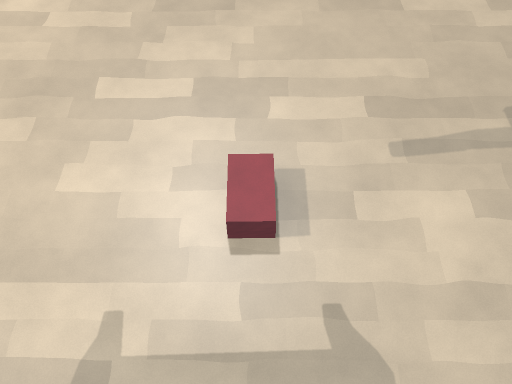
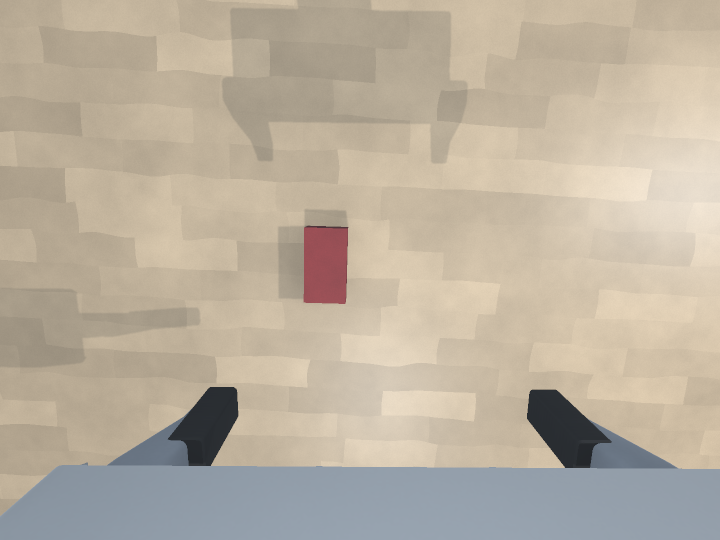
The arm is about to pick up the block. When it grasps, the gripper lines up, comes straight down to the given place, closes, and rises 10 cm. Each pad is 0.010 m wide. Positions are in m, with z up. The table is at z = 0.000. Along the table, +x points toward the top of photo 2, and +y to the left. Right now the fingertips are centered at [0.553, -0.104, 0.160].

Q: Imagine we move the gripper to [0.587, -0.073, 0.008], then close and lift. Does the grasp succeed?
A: Yes

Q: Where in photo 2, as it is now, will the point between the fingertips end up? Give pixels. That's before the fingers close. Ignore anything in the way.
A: [328, 254]

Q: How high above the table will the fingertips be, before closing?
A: 0.008 m
